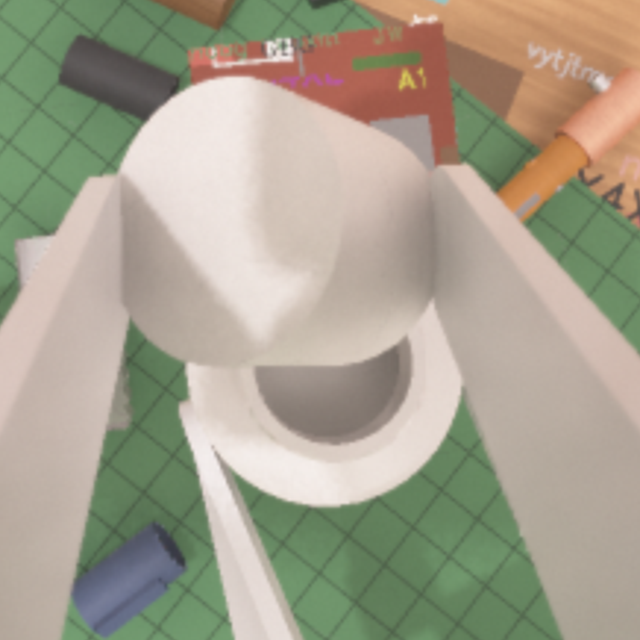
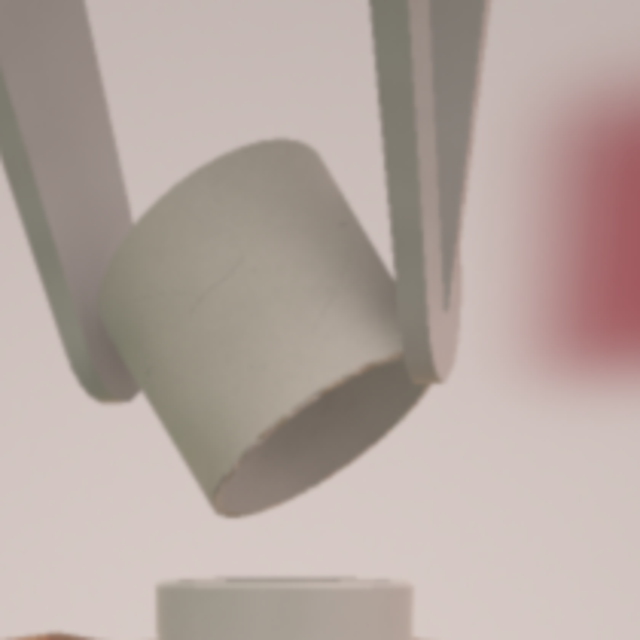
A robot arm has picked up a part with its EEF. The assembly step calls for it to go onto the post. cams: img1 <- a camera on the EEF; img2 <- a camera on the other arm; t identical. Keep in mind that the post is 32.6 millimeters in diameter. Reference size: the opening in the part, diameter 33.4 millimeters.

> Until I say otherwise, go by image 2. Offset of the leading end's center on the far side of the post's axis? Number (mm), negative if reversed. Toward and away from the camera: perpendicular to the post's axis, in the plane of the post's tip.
17.1

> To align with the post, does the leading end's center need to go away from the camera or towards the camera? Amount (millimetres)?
Towards, 17.1 mm

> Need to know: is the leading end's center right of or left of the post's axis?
Right

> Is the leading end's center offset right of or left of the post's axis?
Right

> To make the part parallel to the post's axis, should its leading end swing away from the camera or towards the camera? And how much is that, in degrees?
Away, 13 degrees

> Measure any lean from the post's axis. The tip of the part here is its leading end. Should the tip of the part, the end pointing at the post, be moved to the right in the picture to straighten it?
No
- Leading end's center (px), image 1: (334, 243)
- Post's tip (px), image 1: (333, 362)
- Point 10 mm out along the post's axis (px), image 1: (338, 363)
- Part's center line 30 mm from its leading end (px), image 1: (217, 219)
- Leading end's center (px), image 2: (325, 440)
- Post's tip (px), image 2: (284, 579)
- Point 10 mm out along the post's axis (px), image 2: (284, 496)
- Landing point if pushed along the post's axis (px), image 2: (324, 577)
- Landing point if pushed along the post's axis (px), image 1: (325, 256)

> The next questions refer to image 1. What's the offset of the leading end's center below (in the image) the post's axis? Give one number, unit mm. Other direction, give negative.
-17.9

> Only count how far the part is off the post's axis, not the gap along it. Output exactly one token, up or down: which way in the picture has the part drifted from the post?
up
